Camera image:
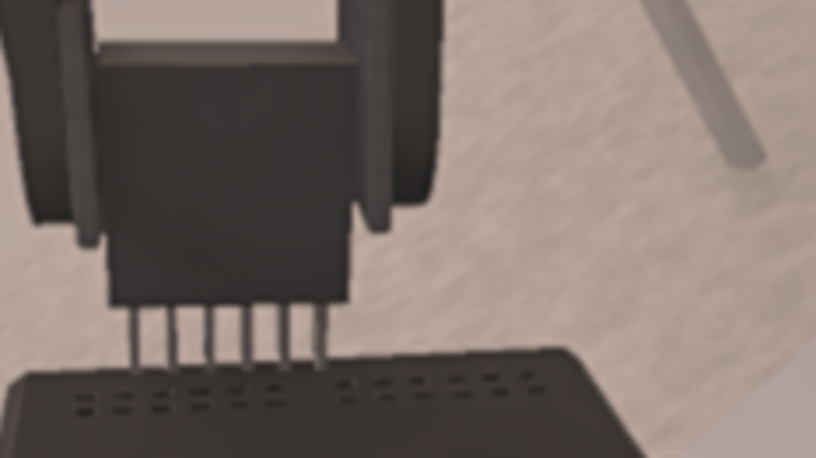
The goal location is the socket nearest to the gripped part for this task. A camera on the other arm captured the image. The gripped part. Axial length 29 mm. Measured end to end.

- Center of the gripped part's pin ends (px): [227, 361]
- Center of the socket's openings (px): [181, 398]
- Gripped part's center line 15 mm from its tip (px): [226, 209]
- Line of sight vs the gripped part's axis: 66°
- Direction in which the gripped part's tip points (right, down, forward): [-0.02, 0.87, 0.49]
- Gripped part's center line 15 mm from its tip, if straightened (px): [221, 207]

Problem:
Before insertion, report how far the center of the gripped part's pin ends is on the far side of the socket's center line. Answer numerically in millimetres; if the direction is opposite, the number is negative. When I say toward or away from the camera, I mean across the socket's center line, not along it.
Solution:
5.8

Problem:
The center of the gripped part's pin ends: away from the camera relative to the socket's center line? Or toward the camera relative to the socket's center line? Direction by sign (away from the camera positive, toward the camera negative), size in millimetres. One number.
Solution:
5.8

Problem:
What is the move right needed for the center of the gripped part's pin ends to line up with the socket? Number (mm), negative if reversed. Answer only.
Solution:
-4.5

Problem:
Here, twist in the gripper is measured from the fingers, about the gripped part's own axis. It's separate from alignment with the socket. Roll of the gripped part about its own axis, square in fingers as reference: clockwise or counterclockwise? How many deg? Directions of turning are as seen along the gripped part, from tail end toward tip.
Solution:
0°

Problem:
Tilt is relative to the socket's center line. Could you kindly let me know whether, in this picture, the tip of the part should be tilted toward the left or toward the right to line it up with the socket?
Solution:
The tip should be tilted toward the right.

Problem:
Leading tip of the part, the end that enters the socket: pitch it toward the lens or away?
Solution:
Toward the lens

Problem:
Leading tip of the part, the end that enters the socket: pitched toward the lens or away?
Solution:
Away
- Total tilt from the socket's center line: 2°
